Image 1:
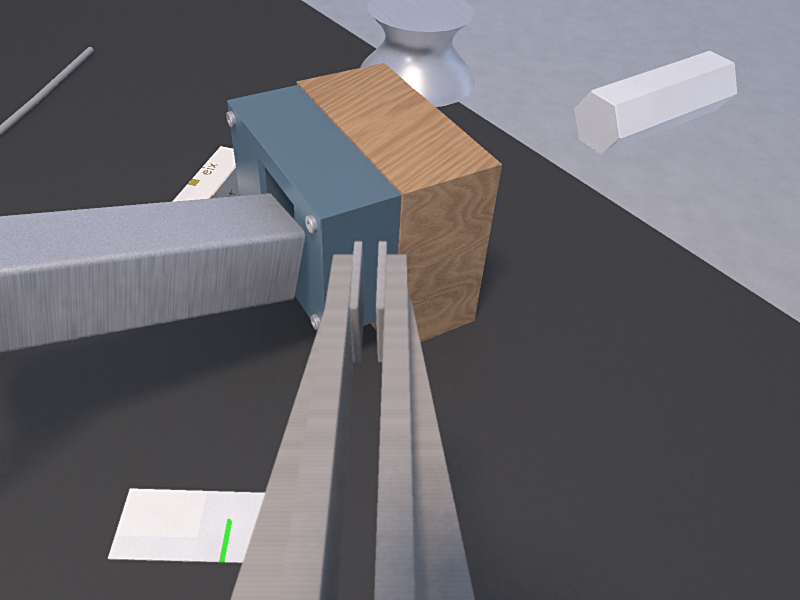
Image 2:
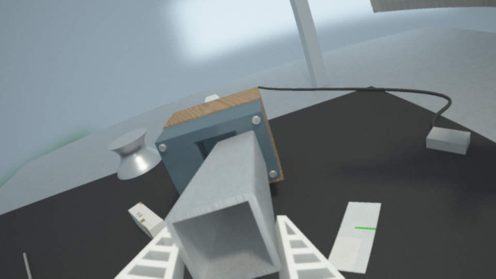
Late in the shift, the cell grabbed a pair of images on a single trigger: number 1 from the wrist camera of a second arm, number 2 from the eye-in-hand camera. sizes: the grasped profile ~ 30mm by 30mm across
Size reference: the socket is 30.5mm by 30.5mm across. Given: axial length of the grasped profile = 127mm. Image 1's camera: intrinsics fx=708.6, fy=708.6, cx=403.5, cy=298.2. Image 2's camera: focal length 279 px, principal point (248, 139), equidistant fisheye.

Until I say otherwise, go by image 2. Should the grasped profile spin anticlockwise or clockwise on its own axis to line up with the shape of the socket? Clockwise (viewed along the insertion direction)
clockwise
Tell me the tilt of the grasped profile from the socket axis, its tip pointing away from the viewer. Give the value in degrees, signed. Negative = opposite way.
14
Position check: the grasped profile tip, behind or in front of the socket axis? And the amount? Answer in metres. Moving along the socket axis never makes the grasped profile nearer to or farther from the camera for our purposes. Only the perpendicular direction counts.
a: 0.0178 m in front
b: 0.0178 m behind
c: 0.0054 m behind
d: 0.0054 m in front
d
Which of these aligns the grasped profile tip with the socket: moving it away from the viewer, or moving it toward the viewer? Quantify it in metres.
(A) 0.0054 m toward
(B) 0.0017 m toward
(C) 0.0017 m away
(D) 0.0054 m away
D
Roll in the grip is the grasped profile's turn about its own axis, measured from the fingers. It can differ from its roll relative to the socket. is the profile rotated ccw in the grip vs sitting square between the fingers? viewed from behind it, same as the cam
yes
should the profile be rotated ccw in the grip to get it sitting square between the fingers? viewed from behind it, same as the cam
no
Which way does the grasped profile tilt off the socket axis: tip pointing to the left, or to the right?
right
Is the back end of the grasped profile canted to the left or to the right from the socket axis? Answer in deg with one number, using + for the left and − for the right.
3
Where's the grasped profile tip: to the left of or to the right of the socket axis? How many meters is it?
0.0149 m right
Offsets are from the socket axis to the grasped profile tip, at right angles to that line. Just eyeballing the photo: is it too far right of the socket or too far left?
It's too far right.
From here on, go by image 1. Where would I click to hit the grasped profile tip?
(280, 246)
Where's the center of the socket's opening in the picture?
(277, 216)
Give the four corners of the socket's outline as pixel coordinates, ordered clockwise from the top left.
(259, 163), (291, 206), (296, 269), (265, 225)
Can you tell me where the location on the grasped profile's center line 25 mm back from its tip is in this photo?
(216, 254)
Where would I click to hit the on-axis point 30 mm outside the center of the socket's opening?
(202, 238)
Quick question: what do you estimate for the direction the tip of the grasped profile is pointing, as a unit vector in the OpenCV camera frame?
[0.80, -0.16, 0.57]
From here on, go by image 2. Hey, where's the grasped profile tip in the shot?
(241, 155)
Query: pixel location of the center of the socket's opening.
(221, 156)
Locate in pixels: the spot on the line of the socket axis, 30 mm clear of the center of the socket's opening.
(218, 176)
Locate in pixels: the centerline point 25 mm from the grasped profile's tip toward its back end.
(239, 163)
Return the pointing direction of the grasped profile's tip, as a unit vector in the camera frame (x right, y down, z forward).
[0.02, -0.17, 0.98]
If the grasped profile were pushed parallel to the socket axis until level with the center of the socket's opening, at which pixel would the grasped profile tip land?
(241, 151)
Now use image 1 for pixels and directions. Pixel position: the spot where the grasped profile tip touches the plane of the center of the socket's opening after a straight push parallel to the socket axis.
(294, 242)
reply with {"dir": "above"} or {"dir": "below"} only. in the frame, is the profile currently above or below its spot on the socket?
{"dir": "below"}
